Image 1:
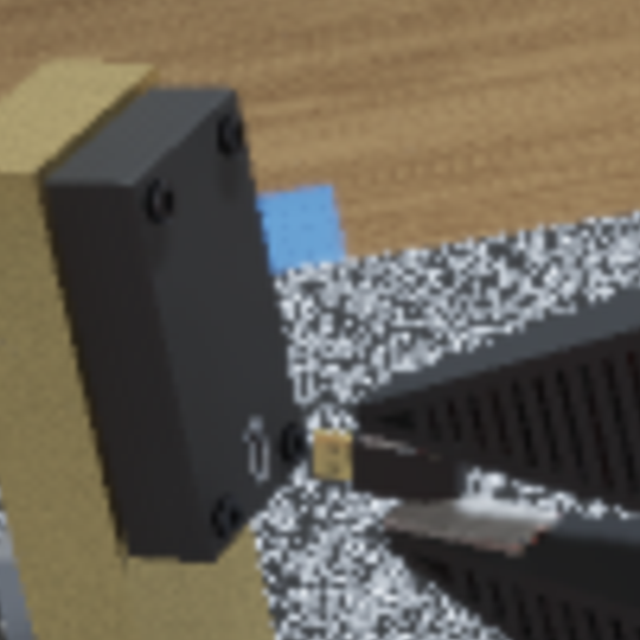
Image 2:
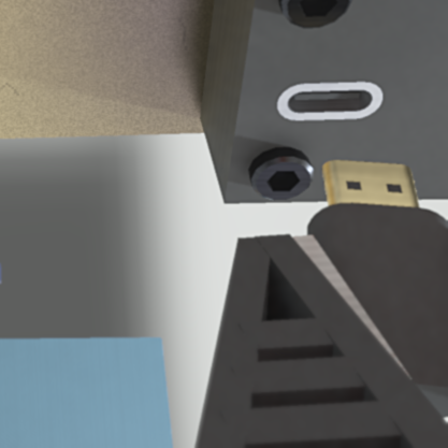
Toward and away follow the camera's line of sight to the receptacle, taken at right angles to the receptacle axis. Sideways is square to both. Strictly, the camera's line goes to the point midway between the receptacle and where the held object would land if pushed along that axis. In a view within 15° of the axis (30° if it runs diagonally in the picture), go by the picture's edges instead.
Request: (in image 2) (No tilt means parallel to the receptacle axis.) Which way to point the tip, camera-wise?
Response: Away from the camera.
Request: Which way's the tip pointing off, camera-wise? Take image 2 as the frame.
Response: Toward the camera.
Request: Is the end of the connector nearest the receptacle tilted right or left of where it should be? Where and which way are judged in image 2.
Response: right
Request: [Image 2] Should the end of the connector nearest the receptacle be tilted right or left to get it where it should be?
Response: left
